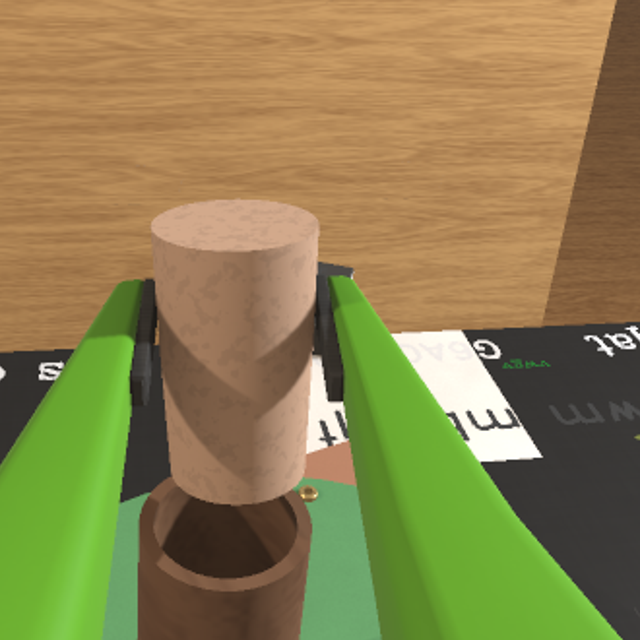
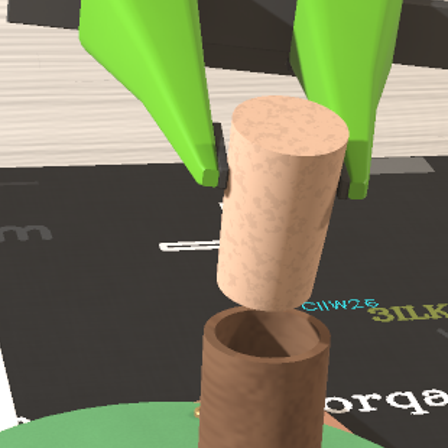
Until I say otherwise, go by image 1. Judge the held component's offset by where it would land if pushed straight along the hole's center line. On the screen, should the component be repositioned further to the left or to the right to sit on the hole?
It should be repositioned further to the left.
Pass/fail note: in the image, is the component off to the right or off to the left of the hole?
Off to the right
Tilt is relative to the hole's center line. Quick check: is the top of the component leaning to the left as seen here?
Yes.
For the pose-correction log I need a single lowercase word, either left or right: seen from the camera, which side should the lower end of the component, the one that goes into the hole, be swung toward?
left
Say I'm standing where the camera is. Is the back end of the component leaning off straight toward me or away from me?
Away
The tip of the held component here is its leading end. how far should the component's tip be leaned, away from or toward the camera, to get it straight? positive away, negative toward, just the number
+9°
